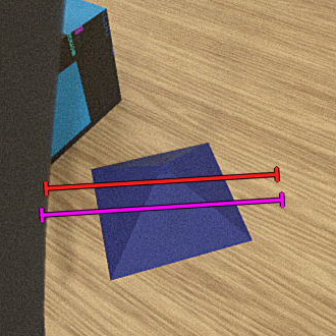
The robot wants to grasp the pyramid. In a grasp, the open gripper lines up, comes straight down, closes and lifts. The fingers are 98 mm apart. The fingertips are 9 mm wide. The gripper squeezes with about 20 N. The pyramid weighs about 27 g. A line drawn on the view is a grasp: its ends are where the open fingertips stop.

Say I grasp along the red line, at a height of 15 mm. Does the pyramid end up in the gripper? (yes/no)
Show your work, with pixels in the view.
Open fingertips: (46, 188) and (276, 174)
Way in: clear.
The fingers overlap it by 7 mm from their tips.
They meet a corner or a slope.
That's too steep for friction to hold.
Answer: no
